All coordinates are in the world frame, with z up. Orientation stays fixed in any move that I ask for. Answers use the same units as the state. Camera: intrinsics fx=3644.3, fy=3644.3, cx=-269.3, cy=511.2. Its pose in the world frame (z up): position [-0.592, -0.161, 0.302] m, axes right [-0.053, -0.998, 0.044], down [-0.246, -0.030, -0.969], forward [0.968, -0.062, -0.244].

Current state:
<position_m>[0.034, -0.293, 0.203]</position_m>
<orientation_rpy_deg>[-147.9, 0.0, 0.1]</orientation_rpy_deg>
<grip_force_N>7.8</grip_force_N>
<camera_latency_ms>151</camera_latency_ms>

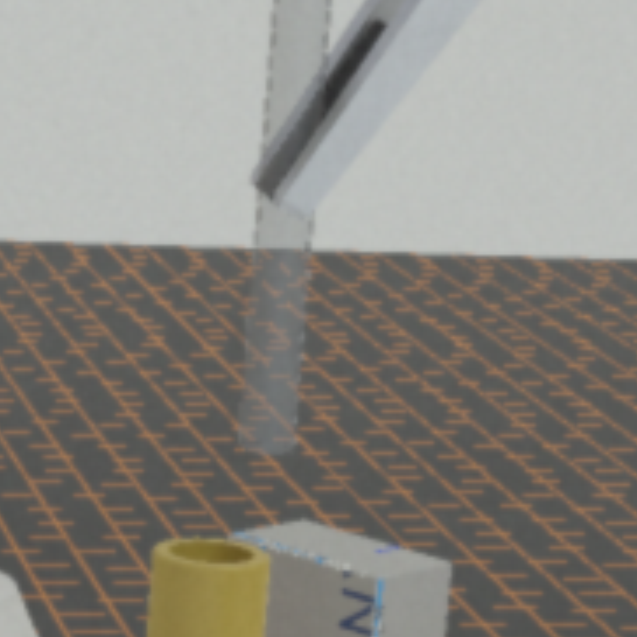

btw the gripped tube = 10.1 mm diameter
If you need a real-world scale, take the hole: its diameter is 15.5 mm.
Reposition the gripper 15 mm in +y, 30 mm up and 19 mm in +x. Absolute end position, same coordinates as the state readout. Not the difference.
[0.053, -0.278, 0.233]
